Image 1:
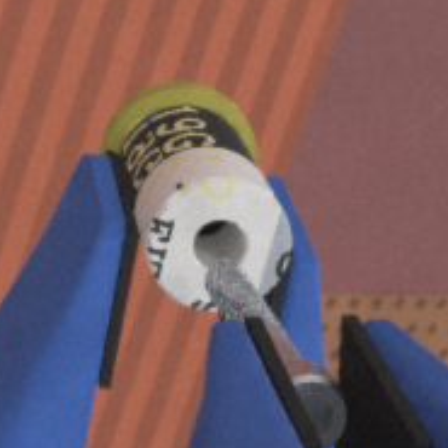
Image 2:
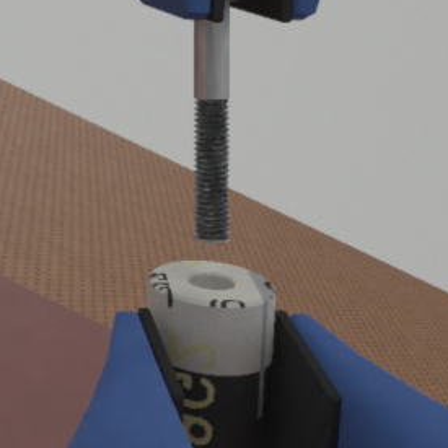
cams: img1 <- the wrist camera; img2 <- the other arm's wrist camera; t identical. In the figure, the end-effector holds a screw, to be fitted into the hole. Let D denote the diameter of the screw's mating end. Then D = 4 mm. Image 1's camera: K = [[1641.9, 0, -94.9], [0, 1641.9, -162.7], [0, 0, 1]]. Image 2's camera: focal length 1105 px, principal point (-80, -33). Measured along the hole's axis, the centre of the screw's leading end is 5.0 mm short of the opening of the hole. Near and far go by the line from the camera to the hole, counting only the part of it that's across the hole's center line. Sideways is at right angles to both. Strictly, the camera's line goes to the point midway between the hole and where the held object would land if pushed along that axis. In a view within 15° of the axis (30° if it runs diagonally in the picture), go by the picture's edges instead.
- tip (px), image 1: (224, 280)
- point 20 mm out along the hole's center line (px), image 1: (269, 350)
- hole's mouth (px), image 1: (220, 246)
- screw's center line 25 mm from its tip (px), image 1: (294, 390)
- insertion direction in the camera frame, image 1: [-0.02, -0.19, 0.98]

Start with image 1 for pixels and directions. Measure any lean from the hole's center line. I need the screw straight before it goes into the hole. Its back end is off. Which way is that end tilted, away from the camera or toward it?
Toward the camera.
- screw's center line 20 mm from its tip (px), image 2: (211, 59)
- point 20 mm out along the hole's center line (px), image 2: (219, 105)
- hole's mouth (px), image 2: (211, 280)

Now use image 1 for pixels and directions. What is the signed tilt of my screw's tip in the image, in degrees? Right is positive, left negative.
-3°

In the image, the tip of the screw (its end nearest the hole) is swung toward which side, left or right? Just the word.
left
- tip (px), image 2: (211, 240)
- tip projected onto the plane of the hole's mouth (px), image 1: (213, 256)

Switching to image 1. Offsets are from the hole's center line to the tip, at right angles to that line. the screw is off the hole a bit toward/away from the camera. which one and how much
away, 0.7 mm
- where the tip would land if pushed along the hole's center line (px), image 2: (209, 284)

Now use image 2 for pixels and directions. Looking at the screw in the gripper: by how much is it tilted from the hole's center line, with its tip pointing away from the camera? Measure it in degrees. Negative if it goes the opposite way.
-6

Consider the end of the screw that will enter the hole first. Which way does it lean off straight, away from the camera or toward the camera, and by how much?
Toward the camera, 6°

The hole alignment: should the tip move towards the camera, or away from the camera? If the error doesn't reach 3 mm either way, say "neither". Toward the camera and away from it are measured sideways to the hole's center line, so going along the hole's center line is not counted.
neither

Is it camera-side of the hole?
Yes.
